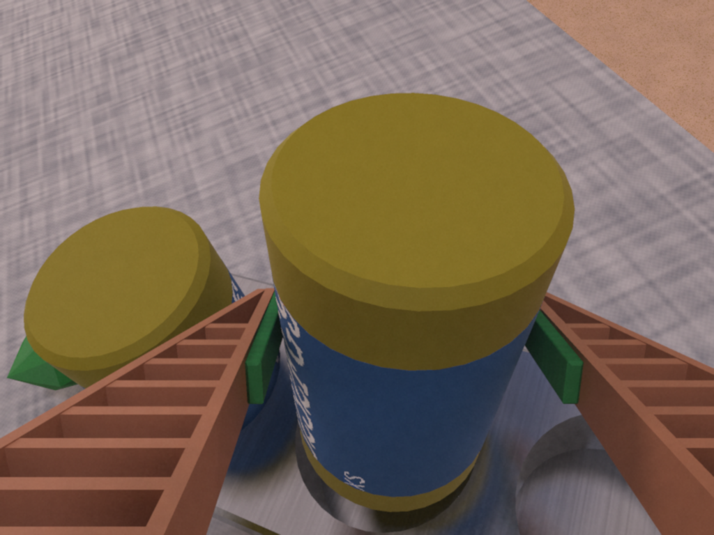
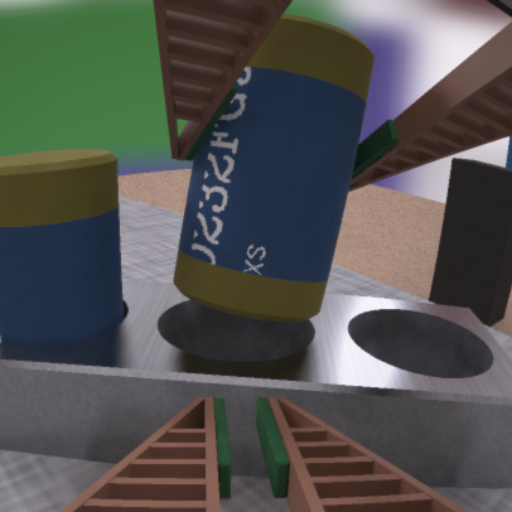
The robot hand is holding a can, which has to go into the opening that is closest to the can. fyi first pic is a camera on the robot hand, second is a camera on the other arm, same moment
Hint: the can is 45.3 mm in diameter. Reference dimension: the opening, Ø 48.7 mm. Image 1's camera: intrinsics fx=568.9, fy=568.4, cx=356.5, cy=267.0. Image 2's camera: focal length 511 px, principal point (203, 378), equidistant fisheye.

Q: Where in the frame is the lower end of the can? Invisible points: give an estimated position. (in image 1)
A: (390, 420)

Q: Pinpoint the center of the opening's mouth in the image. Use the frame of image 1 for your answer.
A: (384, 432)

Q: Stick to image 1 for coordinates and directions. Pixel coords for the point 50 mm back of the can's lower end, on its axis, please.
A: (402, 302)

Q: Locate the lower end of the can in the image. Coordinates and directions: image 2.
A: (245, 299)

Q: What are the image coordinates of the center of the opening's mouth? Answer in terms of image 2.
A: (236, 323)

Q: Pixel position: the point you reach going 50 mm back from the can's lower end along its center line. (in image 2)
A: (278, 135)

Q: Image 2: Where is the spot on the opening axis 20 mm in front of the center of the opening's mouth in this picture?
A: (239, 262)

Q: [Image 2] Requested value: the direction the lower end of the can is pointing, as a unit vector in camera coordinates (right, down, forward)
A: [-0.17, 0.91, 0.39]

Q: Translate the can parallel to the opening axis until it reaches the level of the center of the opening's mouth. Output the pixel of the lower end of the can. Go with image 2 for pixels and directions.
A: (244, 322)

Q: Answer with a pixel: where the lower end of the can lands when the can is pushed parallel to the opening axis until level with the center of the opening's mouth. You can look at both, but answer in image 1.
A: (394, 431)

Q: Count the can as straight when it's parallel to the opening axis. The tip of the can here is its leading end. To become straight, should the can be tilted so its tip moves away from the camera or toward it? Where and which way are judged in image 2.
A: It should be tilted so its tip moves away from the camera.

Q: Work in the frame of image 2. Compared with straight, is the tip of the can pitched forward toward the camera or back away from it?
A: The tip is pitched forward toward the camera.

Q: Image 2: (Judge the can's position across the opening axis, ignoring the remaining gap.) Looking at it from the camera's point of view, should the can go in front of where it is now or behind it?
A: front

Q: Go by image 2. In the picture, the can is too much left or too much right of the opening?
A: Too much right

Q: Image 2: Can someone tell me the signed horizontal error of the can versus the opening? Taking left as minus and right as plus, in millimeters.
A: +2.5 mm

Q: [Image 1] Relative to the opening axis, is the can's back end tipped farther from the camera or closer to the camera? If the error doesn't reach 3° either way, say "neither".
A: neither

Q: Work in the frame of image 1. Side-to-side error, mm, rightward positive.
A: 2.6 mm

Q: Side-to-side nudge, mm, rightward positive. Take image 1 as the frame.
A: -2.6 mm
